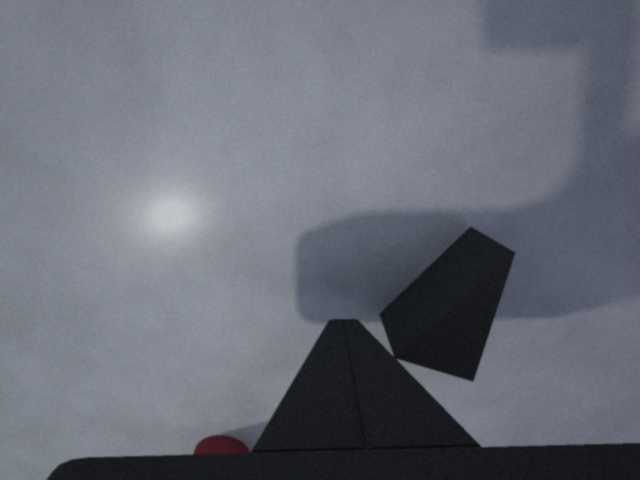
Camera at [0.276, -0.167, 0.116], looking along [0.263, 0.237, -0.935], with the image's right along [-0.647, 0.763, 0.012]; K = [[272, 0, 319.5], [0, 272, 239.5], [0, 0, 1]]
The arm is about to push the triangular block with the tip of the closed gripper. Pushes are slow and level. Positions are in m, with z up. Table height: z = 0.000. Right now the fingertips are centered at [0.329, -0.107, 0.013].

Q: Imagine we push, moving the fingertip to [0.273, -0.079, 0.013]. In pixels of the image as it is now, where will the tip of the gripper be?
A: [480, 273]

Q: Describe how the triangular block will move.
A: It slides, and turns clockwise by about 20° (seen from above).

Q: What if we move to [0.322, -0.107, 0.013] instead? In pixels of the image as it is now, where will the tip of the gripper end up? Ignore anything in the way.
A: [353, 312]

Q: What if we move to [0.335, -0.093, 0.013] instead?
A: [355, 345]

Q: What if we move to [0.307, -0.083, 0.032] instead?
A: [430, 350]
